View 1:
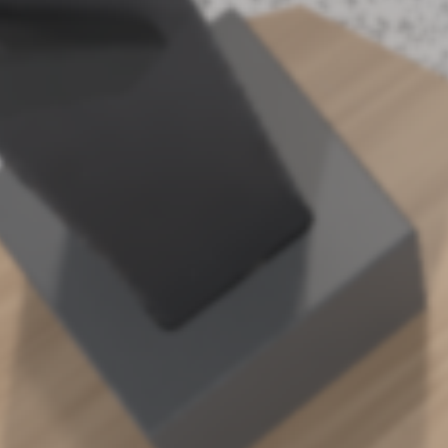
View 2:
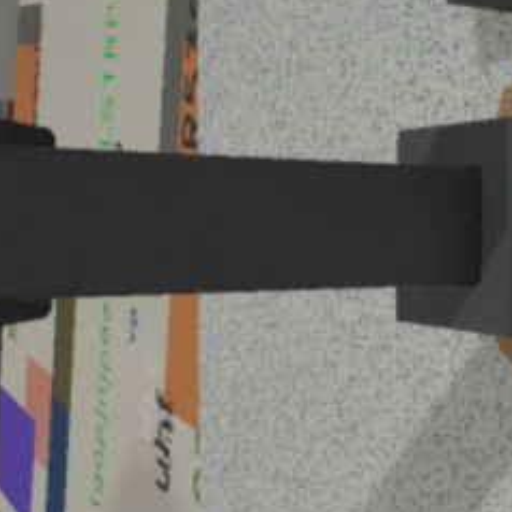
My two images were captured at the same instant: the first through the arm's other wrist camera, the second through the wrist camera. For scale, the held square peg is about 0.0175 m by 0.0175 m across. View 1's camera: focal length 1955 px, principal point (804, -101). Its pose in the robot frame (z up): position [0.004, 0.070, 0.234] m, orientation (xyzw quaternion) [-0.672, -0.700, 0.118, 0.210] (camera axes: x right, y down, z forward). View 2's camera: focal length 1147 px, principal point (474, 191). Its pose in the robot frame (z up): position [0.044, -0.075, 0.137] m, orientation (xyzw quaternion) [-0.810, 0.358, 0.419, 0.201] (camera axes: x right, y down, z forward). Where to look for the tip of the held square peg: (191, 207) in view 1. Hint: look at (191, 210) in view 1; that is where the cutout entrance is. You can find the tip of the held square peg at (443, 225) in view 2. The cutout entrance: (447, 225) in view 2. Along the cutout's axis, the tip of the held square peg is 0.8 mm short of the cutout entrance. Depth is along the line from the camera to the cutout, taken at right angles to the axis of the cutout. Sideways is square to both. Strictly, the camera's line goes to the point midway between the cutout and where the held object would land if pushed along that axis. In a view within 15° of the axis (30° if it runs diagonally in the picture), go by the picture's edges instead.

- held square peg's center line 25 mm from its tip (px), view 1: (134, 131)
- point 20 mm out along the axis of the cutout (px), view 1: (160, 141)
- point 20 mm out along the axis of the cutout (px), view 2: (332, 224)
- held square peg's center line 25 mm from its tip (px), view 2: (301, 224)
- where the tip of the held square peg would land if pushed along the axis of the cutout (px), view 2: (447, 225)
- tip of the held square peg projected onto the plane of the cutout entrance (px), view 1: (192, 210)

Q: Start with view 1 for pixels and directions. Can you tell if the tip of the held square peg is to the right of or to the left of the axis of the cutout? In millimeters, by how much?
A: 0.1 mm right

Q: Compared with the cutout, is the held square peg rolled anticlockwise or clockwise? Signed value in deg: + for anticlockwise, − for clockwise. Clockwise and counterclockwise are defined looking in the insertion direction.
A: 0

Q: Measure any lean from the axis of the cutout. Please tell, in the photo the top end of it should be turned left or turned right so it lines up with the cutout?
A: right

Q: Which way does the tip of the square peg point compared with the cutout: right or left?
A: Right

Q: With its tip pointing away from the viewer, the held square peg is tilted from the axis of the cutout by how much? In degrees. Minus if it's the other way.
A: 1

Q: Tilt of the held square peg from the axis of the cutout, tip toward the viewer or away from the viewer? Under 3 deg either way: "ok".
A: ok

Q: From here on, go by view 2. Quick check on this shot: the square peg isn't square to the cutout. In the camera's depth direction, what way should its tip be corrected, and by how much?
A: Toward the camera, 4°

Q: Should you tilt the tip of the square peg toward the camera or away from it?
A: toward
